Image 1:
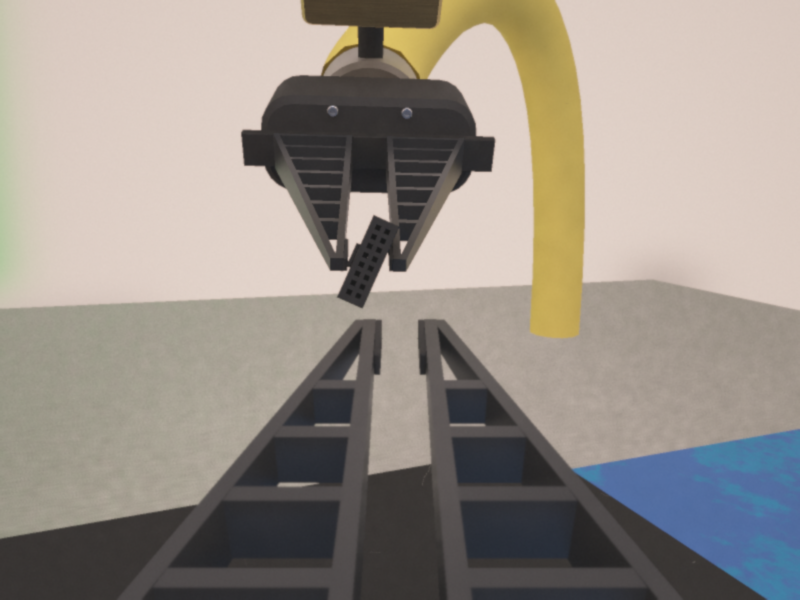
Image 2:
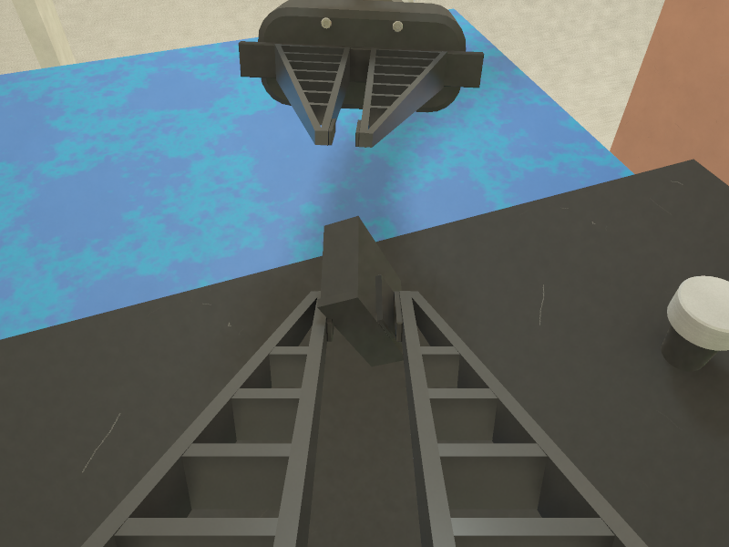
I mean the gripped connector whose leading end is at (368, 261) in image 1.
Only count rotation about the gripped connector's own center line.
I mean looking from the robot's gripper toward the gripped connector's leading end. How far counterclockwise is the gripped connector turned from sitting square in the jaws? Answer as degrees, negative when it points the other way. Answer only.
23
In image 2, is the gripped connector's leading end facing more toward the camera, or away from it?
Away
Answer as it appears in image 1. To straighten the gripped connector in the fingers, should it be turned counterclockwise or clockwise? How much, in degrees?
23° counterclockwise
